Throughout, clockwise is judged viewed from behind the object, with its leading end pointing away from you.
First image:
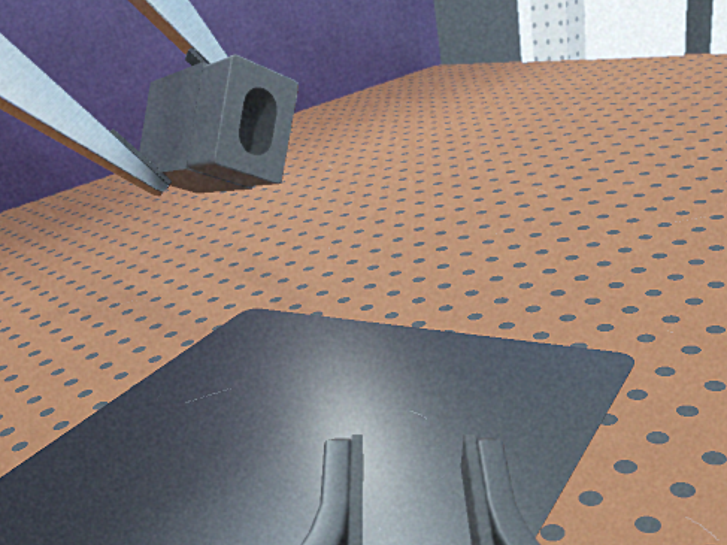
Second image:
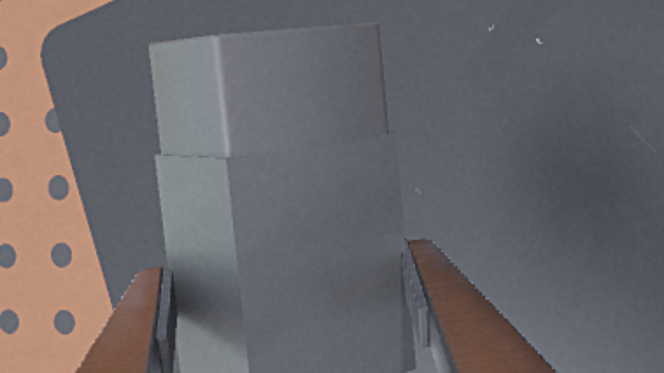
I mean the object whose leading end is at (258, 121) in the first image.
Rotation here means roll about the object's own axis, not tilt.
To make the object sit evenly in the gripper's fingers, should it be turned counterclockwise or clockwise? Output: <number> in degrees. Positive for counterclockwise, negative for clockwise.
32
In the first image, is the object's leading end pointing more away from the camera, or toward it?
toward
